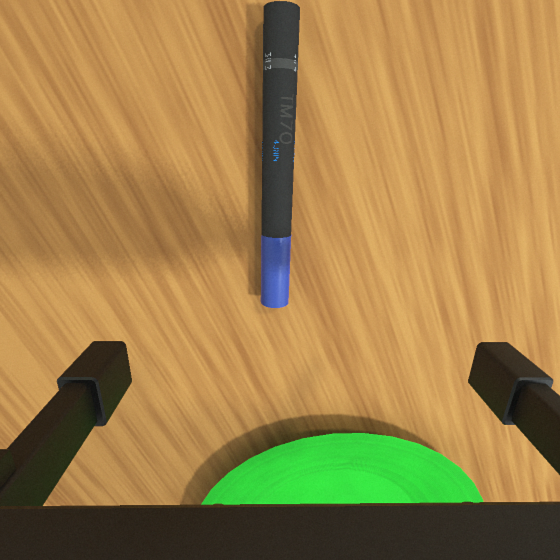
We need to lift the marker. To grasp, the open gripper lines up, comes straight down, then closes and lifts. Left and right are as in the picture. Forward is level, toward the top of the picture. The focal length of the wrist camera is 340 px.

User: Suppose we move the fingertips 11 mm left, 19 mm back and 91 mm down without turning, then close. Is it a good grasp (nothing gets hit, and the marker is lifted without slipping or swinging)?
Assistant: Yes.
